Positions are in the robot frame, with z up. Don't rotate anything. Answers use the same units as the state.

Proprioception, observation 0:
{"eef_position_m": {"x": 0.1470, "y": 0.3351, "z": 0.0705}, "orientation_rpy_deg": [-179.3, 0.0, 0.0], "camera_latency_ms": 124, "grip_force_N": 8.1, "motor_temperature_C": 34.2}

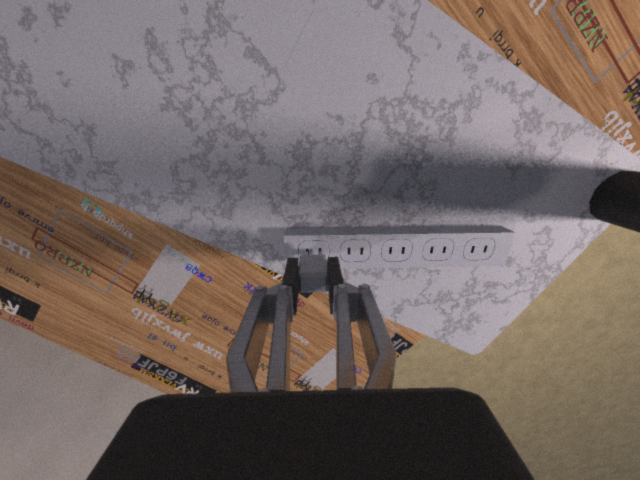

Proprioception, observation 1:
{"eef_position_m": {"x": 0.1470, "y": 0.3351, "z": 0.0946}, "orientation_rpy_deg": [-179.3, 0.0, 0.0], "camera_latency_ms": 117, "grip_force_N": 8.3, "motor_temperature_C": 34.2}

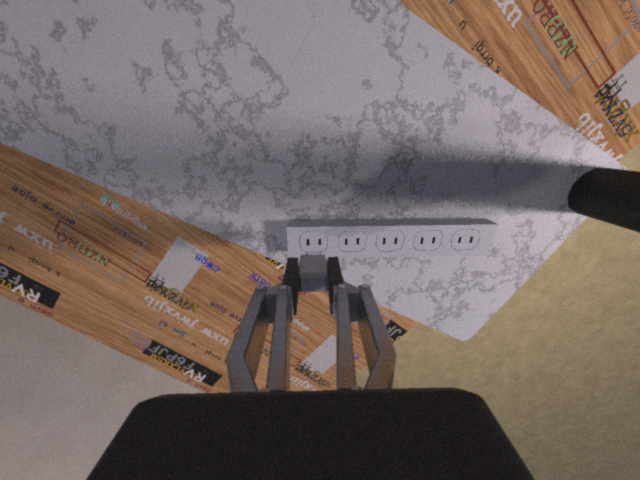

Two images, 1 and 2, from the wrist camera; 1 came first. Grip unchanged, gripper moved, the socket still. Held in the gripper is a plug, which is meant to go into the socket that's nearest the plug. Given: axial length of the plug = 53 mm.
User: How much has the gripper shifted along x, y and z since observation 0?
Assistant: {"x": 0.0000, "y": 0.0000, "z": 0.0241}

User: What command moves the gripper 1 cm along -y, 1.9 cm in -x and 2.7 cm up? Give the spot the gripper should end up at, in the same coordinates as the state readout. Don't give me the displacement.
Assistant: {"x": 0.1280, "y": 0.3251, "z": 0.1216}

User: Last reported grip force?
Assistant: 8.3 N
